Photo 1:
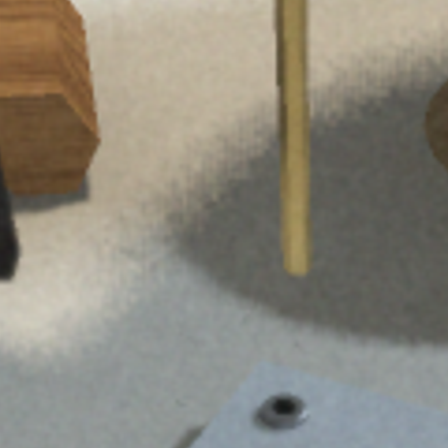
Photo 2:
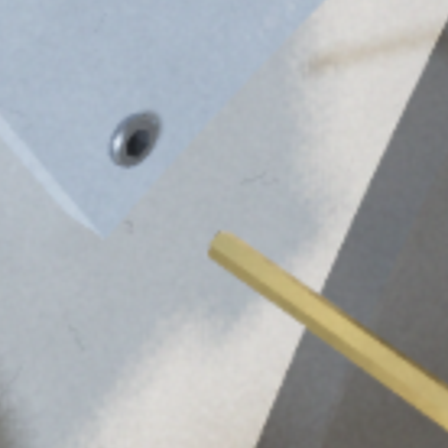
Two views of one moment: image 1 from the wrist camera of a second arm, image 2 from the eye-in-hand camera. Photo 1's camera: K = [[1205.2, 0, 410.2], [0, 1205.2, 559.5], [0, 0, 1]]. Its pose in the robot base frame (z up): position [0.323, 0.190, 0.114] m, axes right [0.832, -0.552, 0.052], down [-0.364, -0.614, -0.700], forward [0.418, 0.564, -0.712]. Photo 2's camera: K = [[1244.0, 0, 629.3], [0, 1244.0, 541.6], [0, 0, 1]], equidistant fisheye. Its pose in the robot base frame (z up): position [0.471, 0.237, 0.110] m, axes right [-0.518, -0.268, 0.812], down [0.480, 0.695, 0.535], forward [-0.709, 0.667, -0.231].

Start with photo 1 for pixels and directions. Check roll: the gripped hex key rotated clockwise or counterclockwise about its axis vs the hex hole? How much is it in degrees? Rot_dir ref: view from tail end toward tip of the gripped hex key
Hard to tell from this view: somewhere between 15° clockwise and 18° counterclockwise. I'd look again from closer, or from another side.
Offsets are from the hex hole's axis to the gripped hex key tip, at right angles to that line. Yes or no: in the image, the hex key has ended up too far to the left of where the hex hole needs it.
No
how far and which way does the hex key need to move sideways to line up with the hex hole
2.2 mm left
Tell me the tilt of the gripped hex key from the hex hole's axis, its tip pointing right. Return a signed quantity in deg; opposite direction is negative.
0
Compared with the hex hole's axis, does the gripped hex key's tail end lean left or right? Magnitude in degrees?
0°
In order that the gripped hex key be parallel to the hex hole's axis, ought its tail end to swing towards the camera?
yes
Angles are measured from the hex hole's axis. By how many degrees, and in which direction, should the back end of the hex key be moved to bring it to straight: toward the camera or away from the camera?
2°, toward the camera
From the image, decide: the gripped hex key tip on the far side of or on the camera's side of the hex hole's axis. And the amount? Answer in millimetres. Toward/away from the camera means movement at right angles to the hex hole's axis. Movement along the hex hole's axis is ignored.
far side, 4.3 mm
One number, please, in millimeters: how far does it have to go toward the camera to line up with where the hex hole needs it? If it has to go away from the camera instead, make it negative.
+4.3 mm
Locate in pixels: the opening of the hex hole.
(283, 407)
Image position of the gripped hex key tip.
(297, 269)
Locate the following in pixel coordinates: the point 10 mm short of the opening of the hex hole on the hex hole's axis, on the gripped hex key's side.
(282, 347)
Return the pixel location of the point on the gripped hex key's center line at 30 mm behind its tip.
(291, 31)
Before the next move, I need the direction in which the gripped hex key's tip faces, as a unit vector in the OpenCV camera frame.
[-0.04, 0.73, 0.68]
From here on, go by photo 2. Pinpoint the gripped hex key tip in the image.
(218, 243)
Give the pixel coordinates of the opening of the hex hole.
(137, 143)
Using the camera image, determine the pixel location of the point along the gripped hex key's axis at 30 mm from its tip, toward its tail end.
(423, 389)
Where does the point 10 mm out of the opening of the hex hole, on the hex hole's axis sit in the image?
(193, 177)
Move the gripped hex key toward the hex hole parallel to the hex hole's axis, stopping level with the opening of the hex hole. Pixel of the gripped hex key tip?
(109, 174)
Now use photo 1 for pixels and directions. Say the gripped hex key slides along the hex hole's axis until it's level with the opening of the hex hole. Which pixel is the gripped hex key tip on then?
(299, 387)
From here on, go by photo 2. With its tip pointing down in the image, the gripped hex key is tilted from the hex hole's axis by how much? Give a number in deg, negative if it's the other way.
-2
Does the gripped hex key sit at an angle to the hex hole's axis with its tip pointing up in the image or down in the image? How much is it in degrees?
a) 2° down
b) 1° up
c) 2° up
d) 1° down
c
